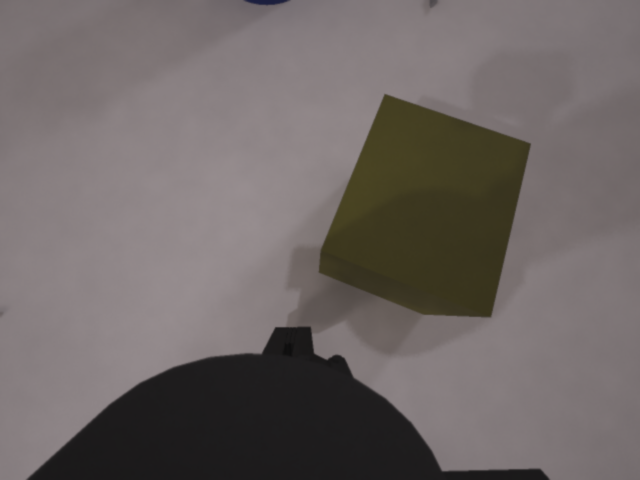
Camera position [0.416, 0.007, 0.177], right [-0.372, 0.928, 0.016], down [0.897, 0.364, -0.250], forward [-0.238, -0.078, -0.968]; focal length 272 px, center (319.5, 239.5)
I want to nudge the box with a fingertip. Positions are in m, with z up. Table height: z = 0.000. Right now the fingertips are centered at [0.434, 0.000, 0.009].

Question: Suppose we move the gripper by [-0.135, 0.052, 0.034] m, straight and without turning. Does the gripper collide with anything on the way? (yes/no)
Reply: yes
